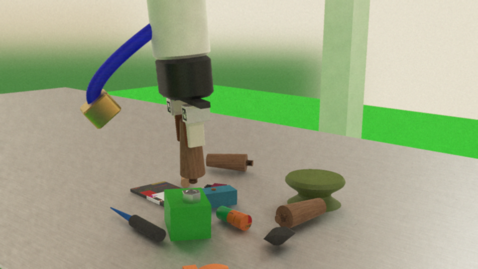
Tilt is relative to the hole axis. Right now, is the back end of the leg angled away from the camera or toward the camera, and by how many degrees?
Toward the camera, 10 degrees

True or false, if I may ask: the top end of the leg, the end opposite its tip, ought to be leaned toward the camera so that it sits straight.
False

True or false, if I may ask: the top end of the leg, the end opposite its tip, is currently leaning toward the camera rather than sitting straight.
True

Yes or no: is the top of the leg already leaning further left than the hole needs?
yes

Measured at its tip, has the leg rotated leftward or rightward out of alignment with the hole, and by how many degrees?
Rightward, 3°

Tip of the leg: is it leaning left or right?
Right.

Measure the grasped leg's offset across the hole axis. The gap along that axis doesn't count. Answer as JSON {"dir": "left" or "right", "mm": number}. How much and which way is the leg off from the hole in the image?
{"dir": "right", "mm": 2}
